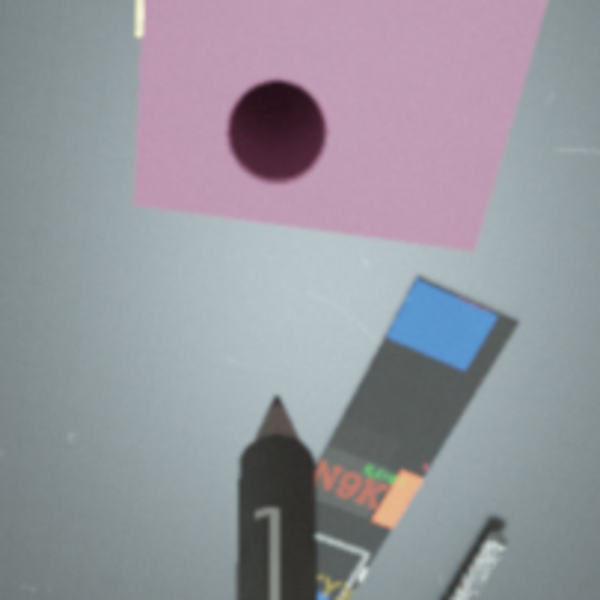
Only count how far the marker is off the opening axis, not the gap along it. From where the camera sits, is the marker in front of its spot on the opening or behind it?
in front

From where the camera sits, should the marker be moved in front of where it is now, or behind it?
behind
